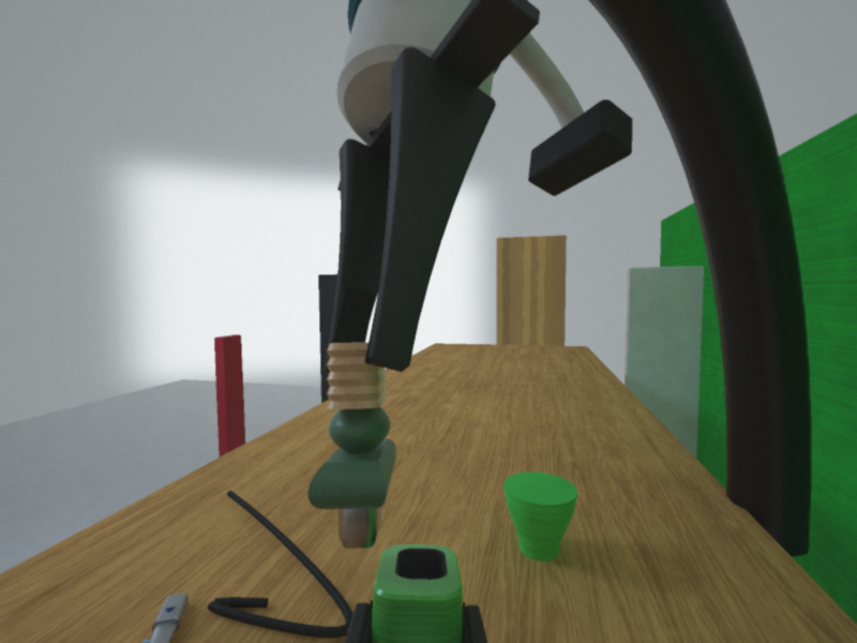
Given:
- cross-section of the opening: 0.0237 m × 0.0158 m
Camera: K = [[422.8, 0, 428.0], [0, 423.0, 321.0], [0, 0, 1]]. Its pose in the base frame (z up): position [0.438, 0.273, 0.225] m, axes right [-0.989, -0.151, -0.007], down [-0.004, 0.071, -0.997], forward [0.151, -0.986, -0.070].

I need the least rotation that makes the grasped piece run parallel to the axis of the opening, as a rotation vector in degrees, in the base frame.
[3, -2, -1]

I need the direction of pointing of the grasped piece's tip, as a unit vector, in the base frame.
[-0.04, 0.16, -0.99]

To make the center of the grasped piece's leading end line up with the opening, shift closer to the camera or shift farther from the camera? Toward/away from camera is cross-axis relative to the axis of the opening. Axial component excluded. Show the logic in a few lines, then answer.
Tip at x=361, y=537, opening at x=421, y=562
Gap along the axis ≈ 7.4 mm
Pushed straight in, it lands at x=360, y=560
Its miss has a component of 2.0 px farther from the camera
Scale that way ≈ 1.24 px/mm
Offset = 2.0 / 1.24 = 1.6 mm
So: closer

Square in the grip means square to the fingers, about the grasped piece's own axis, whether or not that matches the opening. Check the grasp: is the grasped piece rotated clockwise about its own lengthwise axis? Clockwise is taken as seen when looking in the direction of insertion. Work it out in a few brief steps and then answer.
Across its tip, its midline runs from x=345, y=538 to x=376, y=537
Square in the fingers, that would run from x=346, y=541 to x=375, y=534
So it's rolled about 29° clockwise
So: yes

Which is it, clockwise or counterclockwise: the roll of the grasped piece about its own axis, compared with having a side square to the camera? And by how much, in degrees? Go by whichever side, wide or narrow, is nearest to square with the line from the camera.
8° clockwise

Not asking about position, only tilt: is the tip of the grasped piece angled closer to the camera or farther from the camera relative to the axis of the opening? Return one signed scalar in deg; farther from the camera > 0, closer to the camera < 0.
2

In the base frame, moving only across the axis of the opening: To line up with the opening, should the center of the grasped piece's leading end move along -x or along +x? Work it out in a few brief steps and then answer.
Move right ≈ 20.8 mm, along [-0.98, -0.22, -0.05]
Move farther from the camera ≈ -1.6 mm, along [0.22, -0.95, -0.21]
x: 20.8 × -0.98 + -1.6 × 0.22 = -20.7 mm
So: -x

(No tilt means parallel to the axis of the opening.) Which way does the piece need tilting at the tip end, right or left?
Left

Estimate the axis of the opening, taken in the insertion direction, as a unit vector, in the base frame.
[0.00, 0.21, -0.98]

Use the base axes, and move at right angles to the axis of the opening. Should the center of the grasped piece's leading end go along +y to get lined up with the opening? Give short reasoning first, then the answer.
Move right ≈ 20.8 mm, along [-0.98, -0.22, -0.05]
Move farther from the camera ≈ -1.6 mm, along [0.22, -0.95, -0.21]
y: 20.8 × -0.22 + -1.6 × -0.95 = -3.1 mm
So: no

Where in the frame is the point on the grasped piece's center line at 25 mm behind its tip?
x=360, y=462

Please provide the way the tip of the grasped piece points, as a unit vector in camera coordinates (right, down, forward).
[0.02, 0.99, -0.10]

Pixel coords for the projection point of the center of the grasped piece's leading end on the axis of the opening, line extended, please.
x=422, y=539

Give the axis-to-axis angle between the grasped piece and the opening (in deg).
4
